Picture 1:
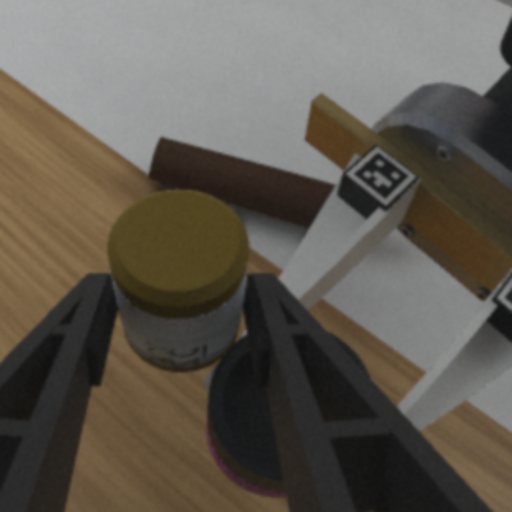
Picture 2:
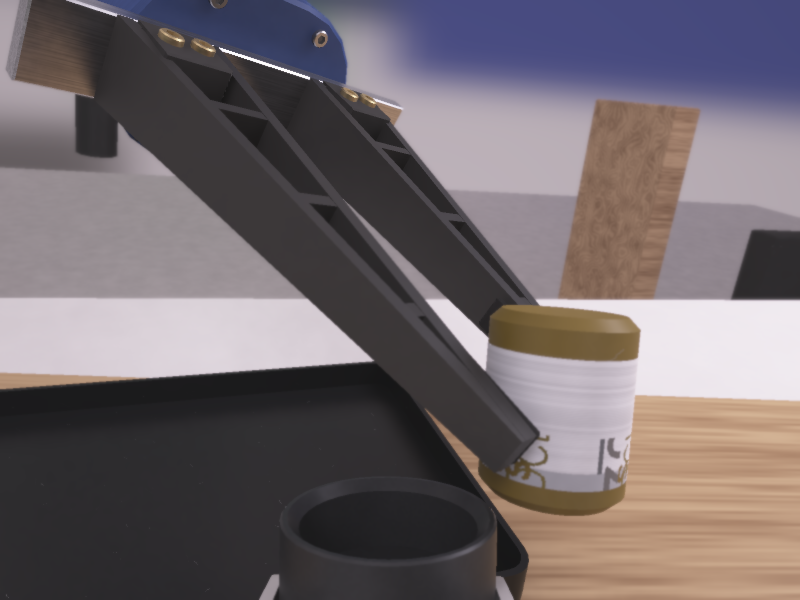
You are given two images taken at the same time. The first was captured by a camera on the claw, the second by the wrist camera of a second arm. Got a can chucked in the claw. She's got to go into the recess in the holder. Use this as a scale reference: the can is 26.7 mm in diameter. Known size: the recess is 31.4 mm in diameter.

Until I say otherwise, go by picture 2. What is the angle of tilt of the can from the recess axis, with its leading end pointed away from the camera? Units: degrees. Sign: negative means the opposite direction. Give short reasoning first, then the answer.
If it were straight, the can would be seen about 71° from end-on
It's seen about 70° from end-on
Its tail end leans 71 - 70 = 1° nearer to the camera, so its leading end points further from the camera
=> 1
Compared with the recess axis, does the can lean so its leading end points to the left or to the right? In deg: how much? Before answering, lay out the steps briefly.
Leading end at [548, 489]
30 mm back along its center line: [562, 331]
If it were straight, that would be at [552, 330]
The difference has a component of 9.3 px to the right
At about 5.54 px/mm, that's 9.3 / 5.54 = 1.7 mm
Its tail end leans asin(1.7 / 30) = 3° that way, so its leading end points to the left
=> left, 3 deg
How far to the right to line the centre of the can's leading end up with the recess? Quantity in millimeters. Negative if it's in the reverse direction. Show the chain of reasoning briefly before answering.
Leading end at [548, 489], recess at [388, 511]
Gap along the axis ≈ 2.0 mm
Pushed straight in, it lands at [548, 499]
Its miss has a component of 159.3 px to the right
Scale that way ≈ 5.53 px/mm
Offset = 159.3 / 5.53 = 28.8 mm
=> -28.8
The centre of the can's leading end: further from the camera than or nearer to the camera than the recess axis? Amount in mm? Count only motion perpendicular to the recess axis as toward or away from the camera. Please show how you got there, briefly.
Picture 2: leading end at [548, 489], recess at [388, 511]
Picture 1: leading end at [181, 322], recess at [293, 398]
Let g be the gap along the axis, d the offset away from picture 2's camera, and s the offset to the right in picture 2
s ≈ 28.8 mm
In picture 2 it looks 4.3 mm out along the axis: 0.93 g + 0.37 d - 0.05 s = 4.3
In picture 1 it looks 4.1 mm out along the axis: 0.33 g - 0.84 d + 0.43 s = 4.1
Solving: g = 1.9 mm, d = 10.6 mm
=> further, 10.6 mm
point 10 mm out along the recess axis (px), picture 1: [300, 384]
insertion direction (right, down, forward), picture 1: [0.01, 0.59, 0.81]
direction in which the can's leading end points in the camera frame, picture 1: [0.01, 0.64, 0.77]
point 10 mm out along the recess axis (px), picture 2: [389, 455]
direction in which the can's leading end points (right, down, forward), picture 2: [-0.07, 1.00, 0.07]
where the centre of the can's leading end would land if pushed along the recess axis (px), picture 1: [181, 326]
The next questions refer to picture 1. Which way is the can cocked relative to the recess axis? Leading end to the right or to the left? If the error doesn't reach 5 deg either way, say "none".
none
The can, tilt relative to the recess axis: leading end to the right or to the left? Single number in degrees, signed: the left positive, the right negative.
-1
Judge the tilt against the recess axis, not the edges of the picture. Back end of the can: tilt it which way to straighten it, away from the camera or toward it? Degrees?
Toward the camera, 3°
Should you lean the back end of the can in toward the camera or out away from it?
toward
